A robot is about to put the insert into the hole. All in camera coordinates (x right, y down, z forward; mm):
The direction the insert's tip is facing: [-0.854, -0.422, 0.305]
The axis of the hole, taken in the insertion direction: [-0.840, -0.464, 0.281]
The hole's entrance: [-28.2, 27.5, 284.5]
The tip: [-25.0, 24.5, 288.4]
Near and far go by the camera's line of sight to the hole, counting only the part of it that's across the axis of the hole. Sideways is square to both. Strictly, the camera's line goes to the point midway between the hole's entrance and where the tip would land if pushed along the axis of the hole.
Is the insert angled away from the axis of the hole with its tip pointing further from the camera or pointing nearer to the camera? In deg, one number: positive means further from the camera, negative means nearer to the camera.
2
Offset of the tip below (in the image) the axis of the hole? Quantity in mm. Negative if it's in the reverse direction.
-4.6
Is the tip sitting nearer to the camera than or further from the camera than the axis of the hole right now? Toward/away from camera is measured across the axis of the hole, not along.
Further
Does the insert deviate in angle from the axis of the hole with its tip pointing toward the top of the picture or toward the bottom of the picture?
Down
